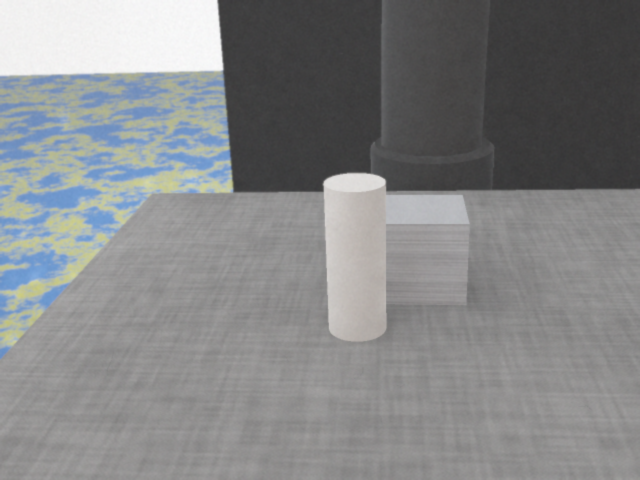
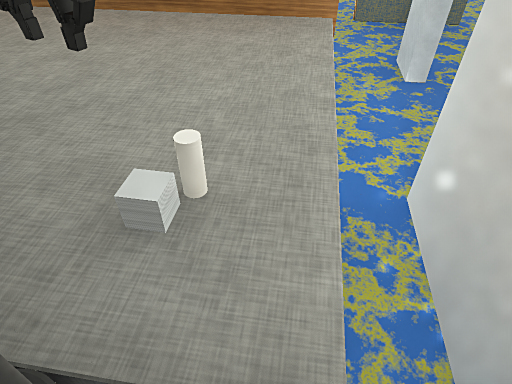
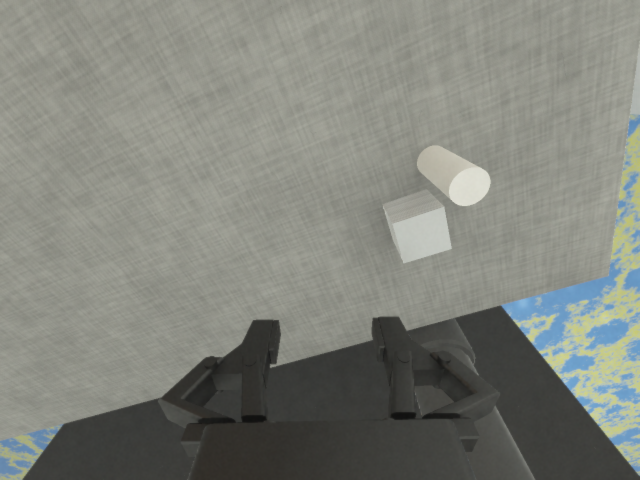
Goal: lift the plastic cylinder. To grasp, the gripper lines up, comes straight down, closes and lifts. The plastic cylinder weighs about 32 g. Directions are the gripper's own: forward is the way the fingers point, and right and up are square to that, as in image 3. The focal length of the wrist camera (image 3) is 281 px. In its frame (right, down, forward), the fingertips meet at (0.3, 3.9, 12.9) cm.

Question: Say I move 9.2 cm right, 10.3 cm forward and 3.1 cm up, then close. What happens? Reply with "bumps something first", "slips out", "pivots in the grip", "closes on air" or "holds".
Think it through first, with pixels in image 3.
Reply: Open fingertips: (420, 183) and (479, 182)
Their height above the table: 4.6 cm
Way in: clear.
The fingers overlap it by 2.3 cm from their tips.
Width at the pads: 2.5 cm
Once gripped, the pads press on it head-on.
Weight: about 32 g
Center of mass: (448, 172), 0.4 cm horizontally from the middle of where it's gripped
The pads can hold that.
Answer: holds

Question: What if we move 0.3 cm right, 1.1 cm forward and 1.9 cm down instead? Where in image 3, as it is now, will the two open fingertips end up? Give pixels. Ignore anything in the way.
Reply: (292, 337) and (372, 335)

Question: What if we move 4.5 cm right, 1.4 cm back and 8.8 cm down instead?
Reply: (372, 455) and (446, 454)
